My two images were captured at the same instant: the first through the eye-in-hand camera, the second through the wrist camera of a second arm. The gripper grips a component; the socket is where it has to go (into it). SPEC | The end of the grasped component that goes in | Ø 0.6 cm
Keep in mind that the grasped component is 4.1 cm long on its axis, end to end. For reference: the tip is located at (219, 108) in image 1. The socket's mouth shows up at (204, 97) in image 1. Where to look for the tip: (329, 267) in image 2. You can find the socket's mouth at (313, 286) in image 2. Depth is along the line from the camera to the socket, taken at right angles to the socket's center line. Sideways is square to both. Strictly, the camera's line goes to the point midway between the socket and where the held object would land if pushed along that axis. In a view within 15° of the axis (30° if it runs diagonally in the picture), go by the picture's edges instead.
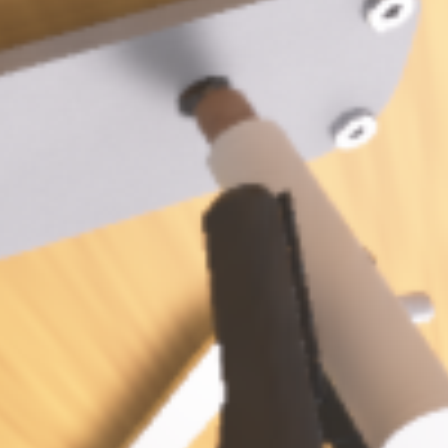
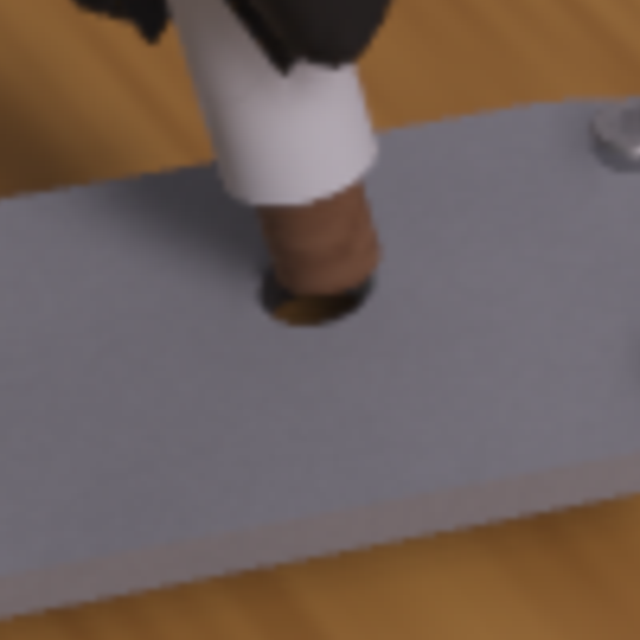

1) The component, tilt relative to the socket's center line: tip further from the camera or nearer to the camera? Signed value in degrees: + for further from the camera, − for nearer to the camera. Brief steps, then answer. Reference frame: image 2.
Tip at (329, 267)
10 mm back along its center line: (284, 111)
If it were straight, that would be at (301, 123)
The difference has a component of 16.5 px further from the camera
At about 11.38 px/mm, that's 16.5 / 11.38 = 1.4 mm
Its rear end leans asin(1.4 / 10) = 8° that way, so its tip points nearer to the camera
So: -8

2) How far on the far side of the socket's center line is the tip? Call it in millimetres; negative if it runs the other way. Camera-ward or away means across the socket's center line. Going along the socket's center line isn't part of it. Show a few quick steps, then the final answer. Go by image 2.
Image 2: tip at (329, 267), socket at (313, 286)
Image 1: tip at (219, 108), socket at (204, 97)
Let g be the gap along the axis, d the offset away from image 2's camera, and s the offset to the right in image 2
s ≈ 1.1 mm
In image 2 it looks 0.9 mm out along the axis: 0.78 g + 0.63 d = 0.9
In image 1 it looks 1.8 mm out along the axis: 0.83 g - 0.5 d + 0.24 s = 1.8
Solving: g = 1.6 mm, d = -0.5 mm
So: -0.5
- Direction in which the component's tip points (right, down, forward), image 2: [0.13, 0.74, 0.66]
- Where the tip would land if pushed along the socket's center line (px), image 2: (334, 288)
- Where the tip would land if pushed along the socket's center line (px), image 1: (213, 98)

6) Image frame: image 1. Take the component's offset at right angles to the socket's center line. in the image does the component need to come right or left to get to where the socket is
left

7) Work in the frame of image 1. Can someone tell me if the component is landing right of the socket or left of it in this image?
It's landing right of it.
